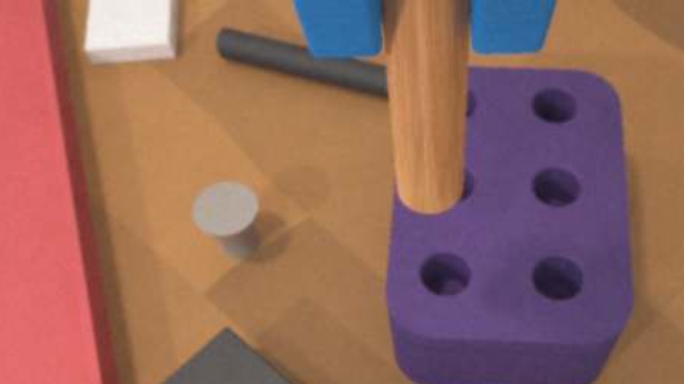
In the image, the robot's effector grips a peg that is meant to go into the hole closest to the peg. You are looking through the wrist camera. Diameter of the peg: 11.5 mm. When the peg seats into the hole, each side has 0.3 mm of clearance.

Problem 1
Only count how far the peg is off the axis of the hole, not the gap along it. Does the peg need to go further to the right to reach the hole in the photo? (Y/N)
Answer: Y
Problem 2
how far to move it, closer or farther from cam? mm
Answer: farther, 8.4 mm
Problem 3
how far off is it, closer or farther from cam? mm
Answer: closer, 8.4 mm
